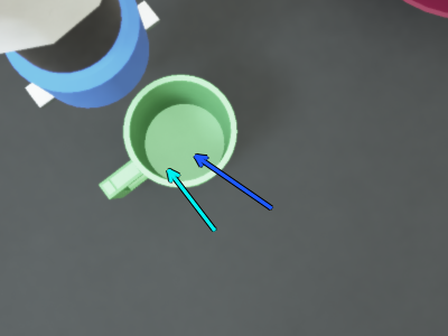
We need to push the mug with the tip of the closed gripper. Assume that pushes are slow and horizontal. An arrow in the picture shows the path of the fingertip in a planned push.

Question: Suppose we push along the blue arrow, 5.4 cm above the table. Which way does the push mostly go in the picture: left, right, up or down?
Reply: left

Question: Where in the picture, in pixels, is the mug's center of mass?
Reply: (176, 143)

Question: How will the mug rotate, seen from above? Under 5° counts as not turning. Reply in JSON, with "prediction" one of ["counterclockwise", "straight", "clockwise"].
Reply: {"prediction": "straight"}
